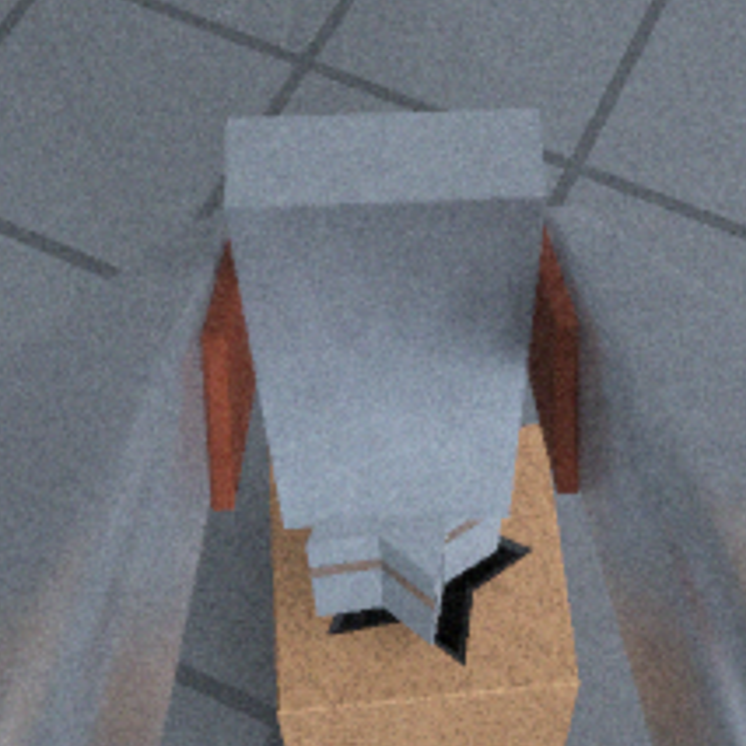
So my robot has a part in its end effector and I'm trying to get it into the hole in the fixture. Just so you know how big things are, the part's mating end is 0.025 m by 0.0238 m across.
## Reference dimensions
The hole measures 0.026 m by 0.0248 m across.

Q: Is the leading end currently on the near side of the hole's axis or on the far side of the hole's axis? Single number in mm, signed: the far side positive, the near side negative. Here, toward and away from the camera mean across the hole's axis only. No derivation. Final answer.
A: -0.2

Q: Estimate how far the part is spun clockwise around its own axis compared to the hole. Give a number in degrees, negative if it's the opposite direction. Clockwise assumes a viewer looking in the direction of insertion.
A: 2

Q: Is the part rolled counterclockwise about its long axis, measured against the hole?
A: no

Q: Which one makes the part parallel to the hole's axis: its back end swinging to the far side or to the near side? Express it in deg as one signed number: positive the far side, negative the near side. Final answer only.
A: 1

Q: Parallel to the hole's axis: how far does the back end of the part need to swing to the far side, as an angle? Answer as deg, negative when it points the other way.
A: 1
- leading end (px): [398, 557]
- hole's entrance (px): [417, 560]
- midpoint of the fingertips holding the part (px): [389, 283]
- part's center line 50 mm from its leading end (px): [392, 393]
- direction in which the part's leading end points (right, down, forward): [-0.04, 0.55, 0.84]
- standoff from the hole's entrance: 1.7 mm
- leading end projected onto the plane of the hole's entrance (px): [398, 562]
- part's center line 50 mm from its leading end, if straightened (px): [392, 383]
